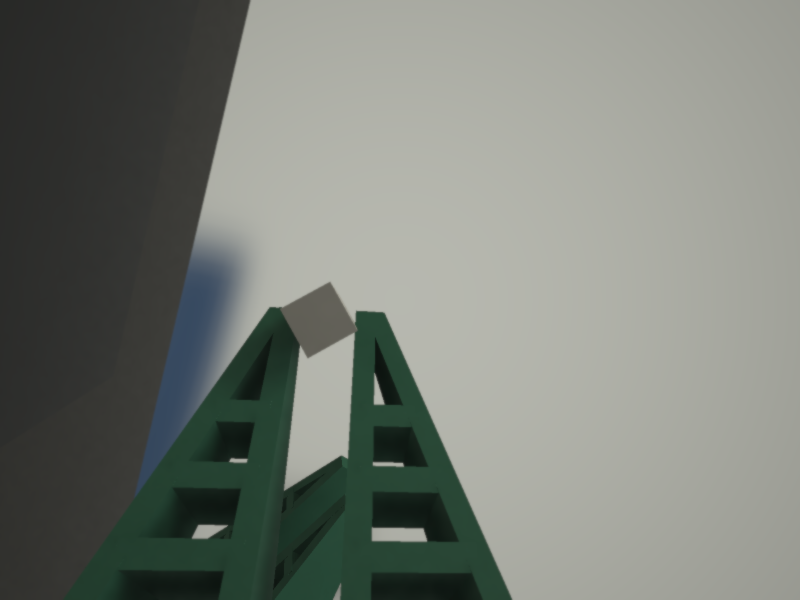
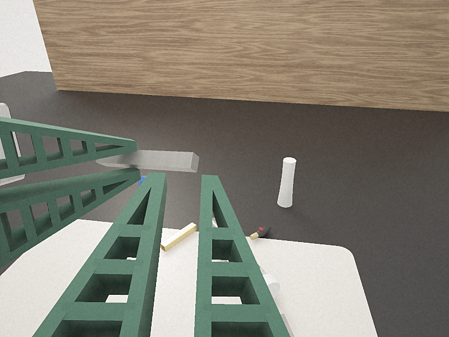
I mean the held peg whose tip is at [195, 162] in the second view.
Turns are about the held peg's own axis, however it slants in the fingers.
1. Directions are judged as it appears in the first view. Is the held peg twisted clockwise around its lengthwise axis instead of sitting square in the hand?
no
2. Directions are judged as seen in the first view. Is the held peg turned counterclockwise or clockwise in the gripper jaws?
counterclockwise
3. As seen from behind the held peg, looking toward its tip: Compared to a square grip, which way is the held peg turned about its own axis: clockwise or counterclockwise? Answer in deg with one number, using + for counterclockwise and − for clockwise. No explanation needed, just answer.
32
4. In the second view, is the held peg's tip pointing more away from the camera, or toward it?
toward
